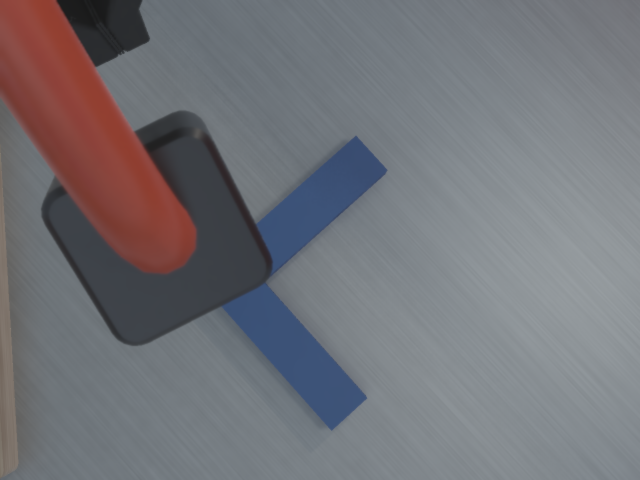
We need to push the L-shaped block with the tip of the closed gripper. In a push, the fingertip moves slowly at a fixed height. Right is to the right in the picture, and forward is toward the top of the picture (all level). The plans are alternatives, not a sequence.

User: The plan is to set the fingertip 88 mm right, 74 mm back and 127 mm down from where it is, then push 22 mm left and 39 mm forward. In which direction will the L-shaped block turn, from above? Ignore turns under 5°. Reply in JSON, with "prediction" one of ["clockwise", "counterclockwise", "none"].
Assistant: {"prediction": "counterclockwise"}

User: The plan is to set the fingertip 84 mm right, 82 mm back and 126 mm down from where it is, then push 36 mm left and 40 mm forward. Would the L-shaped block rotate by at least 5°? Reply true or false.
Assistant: true

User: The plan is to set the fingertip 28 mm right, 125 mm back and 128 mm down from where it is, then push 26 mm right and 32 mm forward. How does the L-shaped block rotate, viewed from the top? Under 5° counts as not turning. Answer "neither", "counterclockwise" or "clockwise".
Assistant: neither
